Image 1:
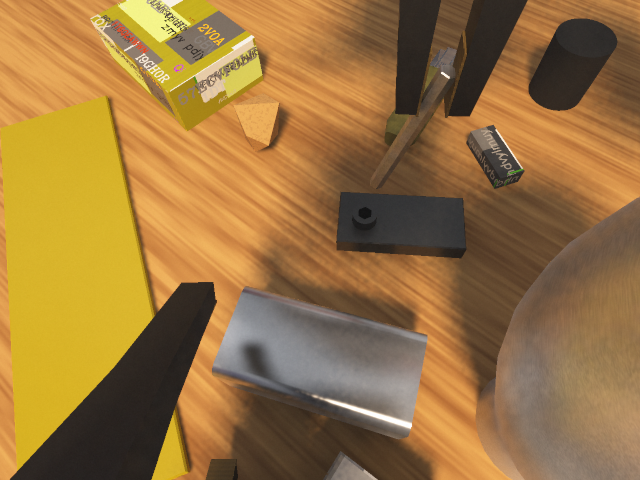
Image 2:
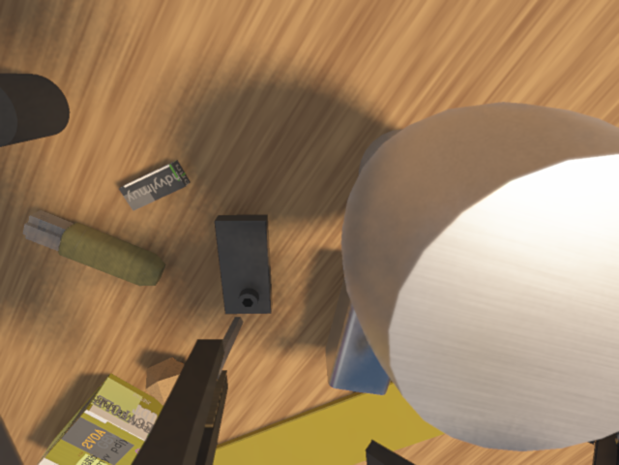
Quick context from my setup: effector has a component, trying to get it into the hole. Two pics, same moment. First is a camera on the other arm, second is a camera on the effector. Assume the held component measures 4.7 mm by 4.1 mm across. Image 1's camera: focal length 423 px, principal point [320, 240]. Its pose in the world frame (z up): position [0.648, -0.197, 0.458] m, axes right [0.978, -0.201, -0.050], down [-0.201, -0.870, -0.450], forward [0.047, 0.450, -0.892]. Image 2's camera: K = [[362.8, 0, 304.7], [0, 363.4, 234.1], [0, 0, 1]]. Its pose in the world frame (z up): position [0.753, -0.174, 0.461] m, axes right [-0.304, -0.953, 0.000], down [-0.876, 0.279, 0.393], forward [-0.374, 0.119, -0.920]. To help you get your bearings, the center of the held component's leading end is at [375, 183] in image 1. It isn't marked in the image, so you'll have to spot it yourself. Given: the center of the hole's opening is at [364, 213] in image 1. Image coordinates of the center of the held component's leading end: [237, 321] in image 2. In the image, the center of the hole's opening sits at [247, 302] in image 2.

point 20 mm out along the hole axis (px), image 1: [367, 181]
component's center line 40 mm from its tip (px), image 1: [430, 98]
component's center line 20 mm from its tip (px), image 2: [227, 342]
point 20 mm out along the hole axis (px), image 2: [240, 331]
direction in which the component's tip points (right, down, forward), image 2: [-0.01, -0.12, 0.99]
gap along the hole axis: 17.3 mm
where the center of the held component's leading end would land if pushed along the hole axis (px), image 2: [244, 297]
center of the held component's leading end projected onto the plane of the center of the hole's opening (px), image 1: [372, 210]
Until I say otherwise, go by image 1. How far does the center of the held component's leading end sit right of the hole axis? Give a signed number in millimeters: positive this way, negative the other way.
2.6
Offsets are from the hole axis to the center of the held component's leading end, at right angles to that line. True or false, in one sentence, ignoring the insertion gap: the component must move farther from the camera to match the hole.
False, it must not move farther from the camera.
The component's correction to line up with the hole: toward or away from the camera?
Toward
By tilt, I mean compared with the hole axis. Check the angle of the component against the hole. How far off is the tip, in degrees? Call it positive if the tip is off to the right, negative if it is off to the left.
-16°
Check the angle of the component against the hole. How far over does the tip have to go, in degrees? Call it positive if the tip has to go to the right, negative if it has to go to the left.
+16°
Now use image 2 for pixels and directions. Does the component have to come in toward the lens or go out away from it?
out
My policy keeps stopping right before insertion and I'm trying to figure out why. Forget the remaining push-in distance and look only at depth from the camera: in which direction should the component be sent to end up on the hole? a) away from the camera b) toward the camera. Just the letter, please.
a
